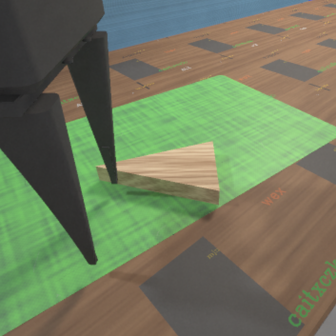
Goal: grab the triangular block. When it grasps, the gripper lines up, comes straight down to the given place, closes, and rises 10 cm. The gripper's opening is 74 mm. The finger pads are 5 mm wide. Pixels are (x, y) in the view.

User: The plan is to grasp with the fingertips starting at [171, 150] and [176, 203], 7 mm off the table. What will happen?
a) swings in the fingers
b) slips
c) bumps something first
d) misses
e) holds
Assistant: e
